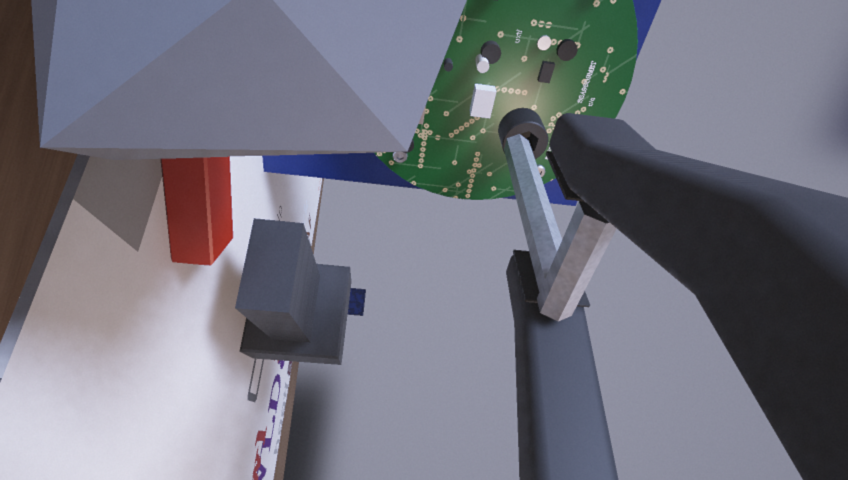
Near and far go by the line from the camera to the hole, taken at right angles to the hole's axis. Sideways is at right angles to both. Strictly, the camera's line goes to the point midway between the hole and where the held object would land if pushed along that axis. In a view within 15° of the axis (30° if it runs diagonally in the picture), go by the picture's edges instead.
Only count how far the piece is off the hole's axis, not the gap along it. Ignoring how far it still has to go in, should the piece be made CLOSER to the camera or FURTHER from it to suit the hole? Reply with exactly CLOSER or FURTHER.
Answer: FURTHER

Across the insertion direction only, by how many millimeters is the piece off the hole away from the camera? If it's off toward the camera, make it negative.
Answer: -1.7 mm

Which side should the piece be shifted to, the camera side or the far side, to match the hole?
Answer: The far side, 1.7 mm.

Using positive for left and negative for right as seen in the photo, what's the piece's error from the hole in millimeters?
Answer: +3.3 mm

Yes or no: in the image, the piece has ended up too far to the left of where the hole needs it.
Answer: Yes

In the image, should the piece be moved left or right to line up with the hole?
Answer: Right
